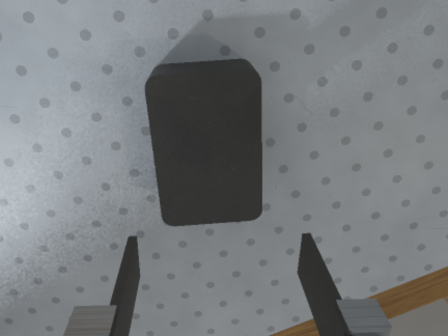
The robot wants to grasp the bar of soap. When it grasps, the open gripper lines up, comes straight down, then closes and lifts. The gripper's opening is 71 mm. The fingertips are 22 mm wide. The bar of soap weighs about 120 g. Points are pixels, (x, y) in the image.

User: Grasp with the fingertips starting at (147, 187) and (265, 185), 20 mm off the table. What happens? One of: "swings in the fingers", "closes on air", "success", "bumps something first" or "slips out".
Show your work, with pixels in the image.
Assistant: Way in: clear.
The fingers overlap it by 8 mm from their tips.
Width at the pads: 60 mm
Once gripped, the pads press on it head-on.
Weight: about 120 g
Center of mass: (207, 144), 25 mm horizontally from the middle of where it's gripped
The pads can hold that.
Answer: success
